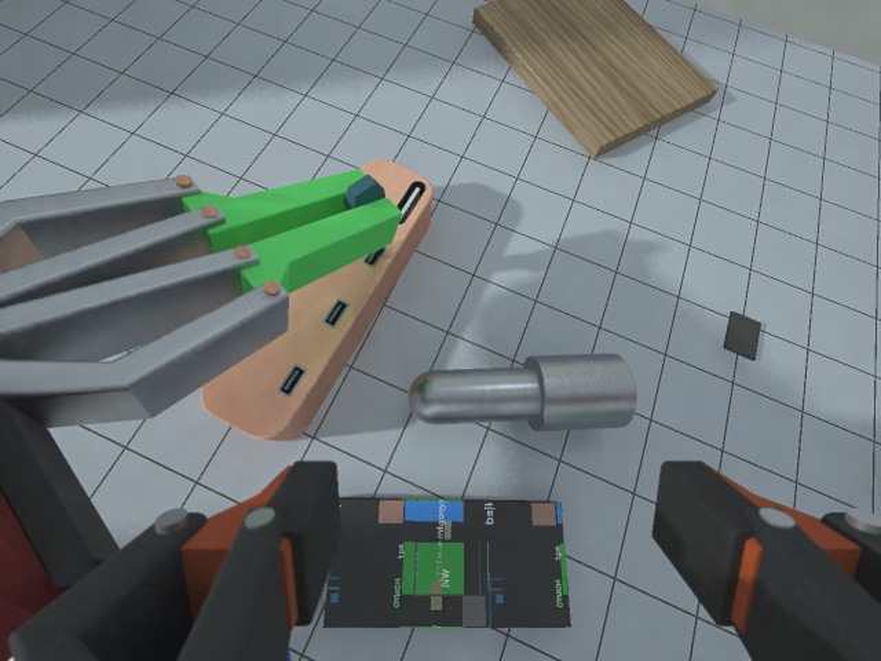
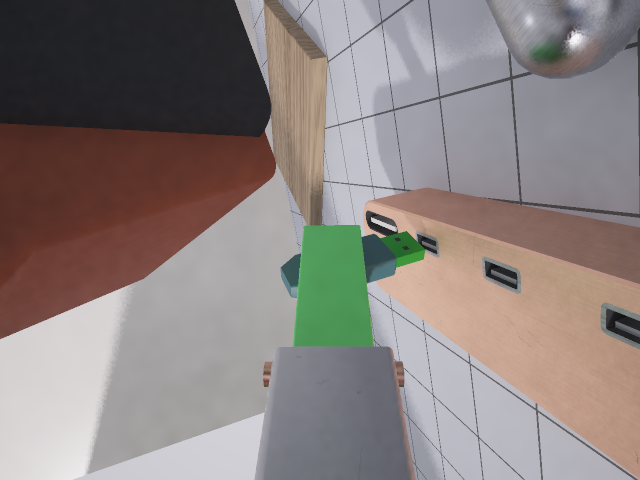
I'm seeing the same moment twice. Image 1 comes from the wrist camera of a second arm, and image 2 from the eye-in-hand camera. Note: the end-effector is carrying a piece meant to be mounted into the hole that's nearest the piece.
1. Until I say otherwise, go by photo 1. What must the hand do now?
Turn the piece 22° counterclockwise, as seen from its tail end. Move the piece 1 mm left and 2 mm toward the camera. Then guide it straight in.
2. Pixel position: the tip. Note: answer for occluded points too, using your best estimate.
(376, 247)
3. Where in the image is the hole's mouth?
(374, 254)
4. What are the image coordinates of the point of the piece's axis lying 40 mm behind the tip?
(364, 197)
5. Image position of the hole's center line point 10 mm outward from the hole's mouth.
(372, 243)
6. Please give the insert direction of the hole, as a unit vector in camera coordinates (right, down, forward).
[-0.06, 0.33, 0.94]
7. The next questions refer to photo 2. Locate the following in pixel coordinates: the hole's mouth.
(426, 243)
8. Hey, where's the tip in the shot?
(415, 244)
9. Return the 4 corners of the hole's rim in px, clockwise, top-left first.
(417, 233), (436, 241), (437, 254), (418, 246)
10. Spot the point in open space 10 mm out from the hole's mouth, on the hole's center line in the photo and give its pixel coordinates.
(401, 250)
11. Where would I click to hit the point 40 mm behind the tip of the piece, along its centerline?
(307, 275)
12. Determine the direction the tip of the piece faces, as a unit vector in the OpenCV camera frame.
[0.92, -0.24, 0.29]
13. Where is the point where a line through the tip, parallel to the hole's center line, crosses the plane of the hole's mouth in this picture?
(423, 242)
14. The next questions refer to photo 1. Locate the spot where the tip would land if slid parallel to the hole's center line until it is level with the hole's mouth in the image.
(376, 250)
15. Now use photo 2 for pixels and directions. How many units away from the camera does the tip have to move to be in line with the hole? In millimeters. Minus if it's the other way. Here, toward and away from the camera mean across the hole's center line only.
-2
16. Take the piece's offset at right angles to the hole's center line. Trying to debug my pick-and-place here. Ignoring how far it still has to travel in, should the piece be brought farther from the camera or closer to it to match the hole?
Closer
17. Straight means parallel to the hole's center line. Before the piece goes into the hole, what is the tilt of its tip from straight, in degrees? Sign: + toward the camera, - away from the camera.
-2°
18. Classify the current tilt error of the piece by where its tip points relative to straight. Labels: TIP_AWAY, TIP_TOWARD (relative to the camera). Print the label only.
TIP_AWAY
